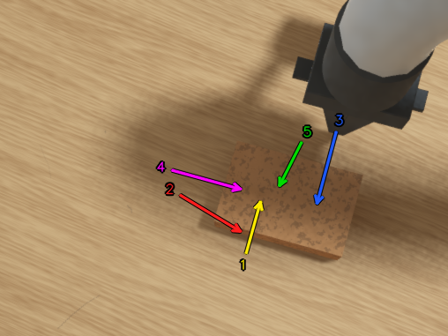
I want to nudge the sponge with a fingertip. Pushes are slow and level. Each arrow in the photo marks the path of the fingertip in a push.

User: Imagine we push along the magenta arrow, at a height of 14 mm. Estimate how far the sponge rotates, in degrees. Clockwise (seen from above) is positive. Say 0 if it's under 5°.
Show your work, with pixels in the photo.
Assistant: The push goes from (172, 170) to (240, 189).
In the photo, it goes mostly right.
The center of mass is at (287, 201).
The push's line passes through the center of mass.
Pushing right, through the center of mass, slides it with almost no turn.
Answer: 0
